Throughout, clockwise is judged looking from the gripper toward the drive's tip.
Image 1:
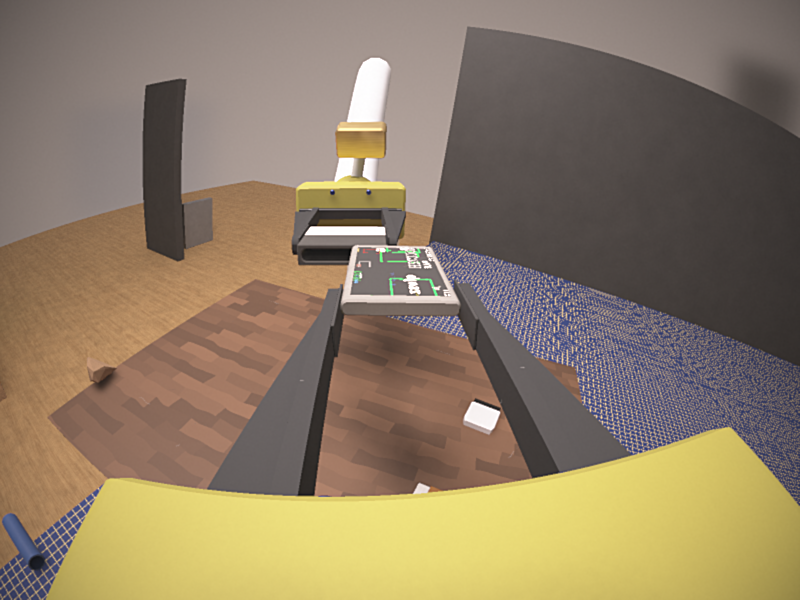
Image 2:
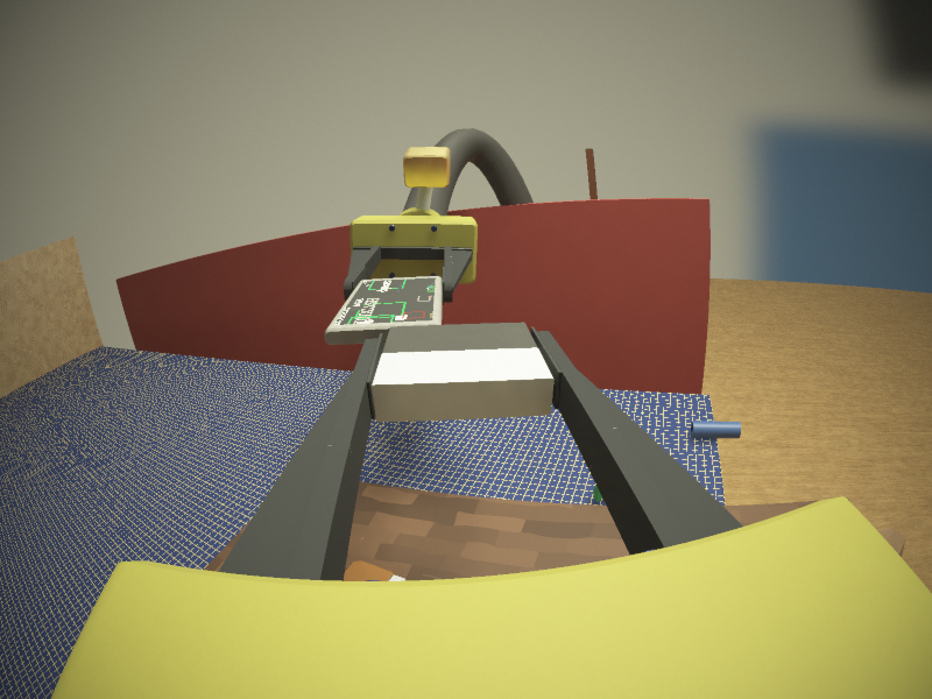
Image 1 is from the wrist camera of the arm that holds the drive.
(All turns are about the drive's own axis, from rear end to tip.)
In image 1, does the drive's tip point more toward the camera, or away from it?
away
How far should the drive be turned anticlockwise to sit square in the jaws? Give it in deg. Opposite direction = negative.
3.5
